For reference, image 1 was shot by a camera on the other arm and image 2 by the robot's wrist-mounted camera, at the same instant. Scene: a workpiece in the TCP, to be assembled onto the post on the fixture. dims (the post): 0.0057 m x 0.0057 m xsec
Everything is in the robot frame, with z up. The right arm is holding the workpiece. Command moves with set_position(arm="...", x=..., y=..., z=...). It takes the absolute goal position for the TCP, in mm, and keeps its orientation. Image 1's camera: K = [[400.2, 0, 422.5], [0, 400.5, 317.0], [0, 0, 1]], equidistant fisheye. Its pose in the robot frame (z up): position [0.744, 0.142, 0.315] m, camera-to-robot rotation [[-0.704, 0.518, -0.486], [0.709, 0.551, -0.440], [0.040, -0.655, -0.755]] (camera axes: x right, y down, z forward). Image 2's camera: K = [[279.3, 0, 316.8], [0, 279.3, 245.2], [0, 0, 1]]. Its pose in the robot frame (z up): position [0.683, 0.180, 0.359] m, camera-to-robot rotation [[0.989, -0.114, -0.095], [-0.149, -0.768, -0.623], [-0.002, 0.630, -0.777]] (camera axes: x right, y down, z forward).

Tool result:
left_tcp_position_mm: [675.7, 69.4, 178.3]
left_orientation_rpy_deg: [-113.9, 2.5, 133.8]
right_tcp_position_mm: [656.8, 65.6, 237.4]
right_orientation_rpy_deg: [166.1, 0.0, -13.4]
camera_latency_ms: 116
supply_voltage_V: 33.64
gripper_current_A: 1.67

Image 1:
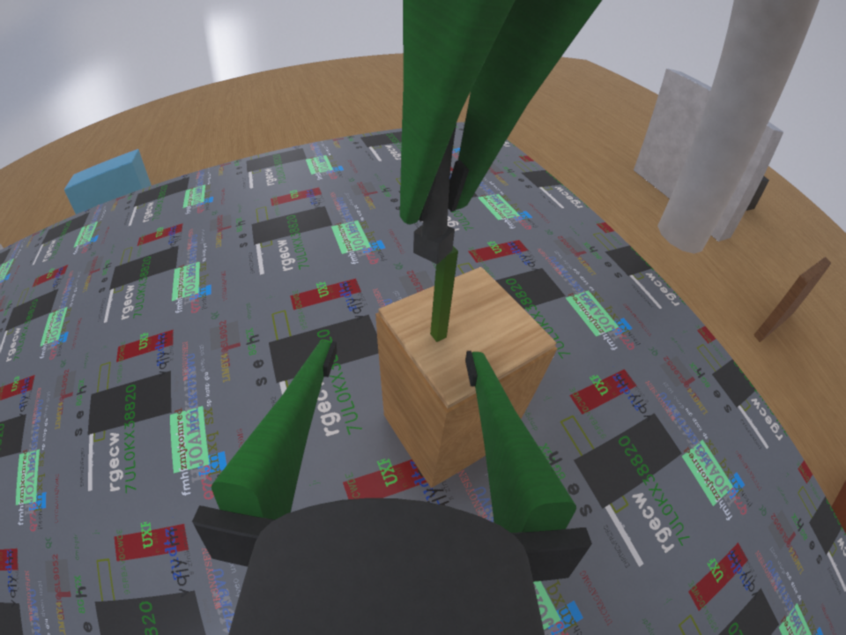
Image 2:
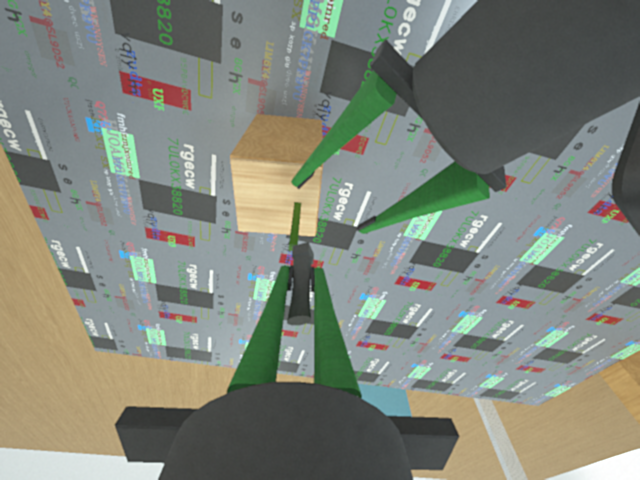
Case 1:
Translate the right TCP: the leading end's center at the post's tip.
set_position(arm="right", x=650.3, y=67.3, z=237.3)
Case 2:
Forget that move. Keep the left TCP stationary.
set_position(arm="left", x=675.7, y=69.4, z=178.3)
